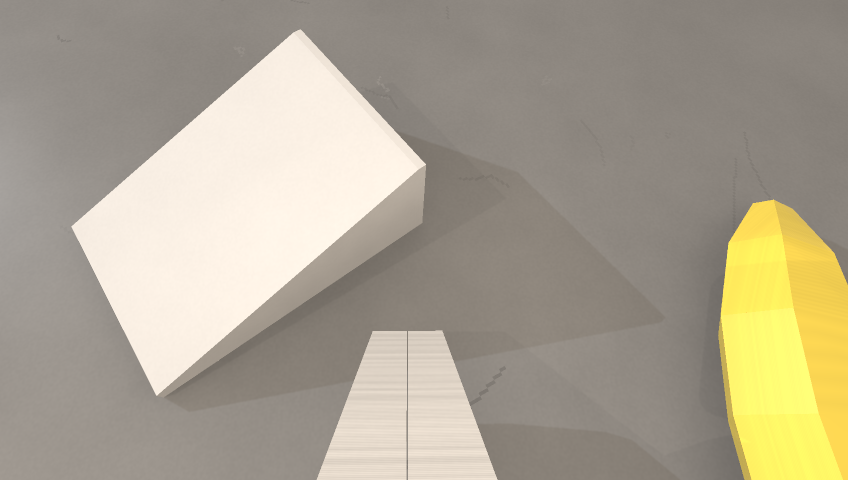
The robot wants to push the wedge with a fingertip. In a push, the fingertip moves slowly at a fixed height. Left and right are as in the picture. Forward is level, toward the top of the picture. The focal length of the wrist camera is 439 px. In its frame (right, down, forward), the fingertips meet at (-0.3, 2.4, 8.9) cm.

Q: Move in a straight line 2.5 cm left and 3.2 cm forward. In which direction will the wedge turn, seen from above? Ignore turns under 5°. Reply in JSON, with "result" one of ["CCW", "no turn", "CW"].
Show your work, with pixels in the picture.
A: The push goes from (407, 357) to (300, 216).
In the picture, it goes mostly up.
The center of mass is at (277, 189). Projected to the push's height, it's at (273, 182).
The push's line passes through the center of mass.
Pushing up, through the center of mass, slides it with almost no turn.
Answer: {"result": "no turn"}
